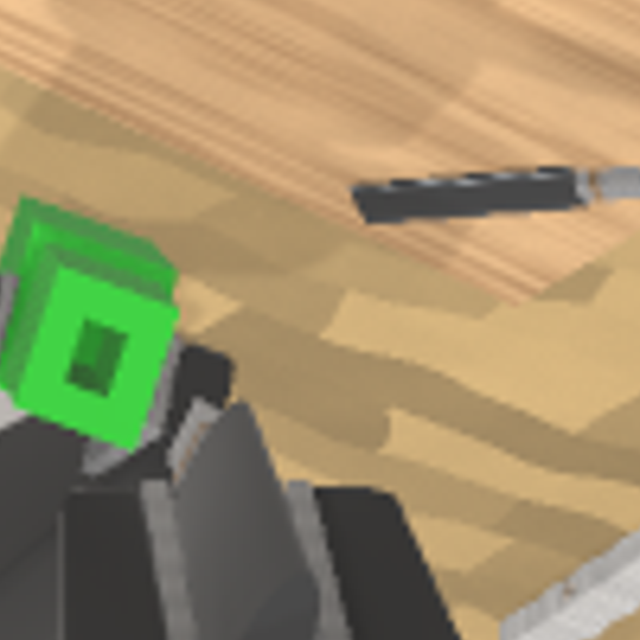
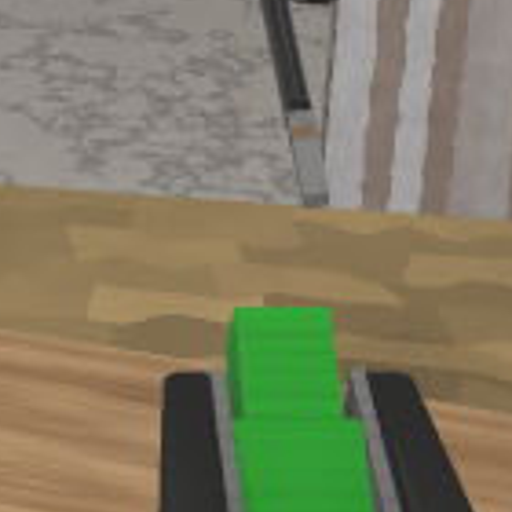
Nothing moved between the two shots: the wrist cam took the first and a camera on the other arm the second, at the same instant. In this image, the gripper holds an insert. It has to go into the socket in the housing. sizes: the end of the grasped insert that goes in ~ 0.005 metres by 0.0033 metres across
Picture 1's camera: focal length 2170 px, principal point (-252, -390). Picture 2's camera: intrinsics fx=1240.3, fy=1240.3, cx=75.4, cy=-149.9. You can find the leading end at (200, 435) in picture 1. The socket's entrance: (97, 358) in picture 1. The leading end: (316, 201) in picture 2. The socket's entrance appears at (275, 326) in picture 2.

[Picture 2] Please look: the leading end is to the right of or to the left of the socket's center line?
right
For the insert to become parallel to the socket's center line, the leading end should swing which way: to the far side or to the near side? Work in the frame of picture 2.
near side
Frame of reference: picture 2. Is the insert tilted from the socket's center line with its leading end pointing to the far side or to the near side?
far side
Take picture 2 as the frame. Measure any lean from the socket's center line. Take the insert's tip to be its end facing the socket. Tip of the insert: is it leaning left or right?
Right.
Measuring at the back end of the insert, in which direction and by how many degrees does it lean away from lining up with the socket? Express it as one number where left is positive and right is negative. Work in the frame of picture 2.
+4.5°
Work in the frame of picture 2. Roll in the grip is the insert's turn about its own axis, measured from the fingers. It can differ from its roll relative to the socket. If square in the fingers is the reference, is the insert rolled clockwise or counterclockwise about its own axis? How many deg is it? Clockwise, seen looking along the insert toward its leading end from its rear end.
27.7° clockwise
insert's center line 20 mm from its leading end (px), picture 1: (220, 507)
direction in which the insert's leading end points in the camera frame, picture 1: [0.14, 0.11, 0.98]
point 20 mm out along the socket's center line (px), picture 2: (259, 171)
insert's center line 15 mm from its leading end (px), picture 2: (294, 95)
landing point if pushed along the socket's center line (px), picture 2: (332, 325)
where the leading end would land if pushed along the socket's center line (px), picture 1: (171, 388)
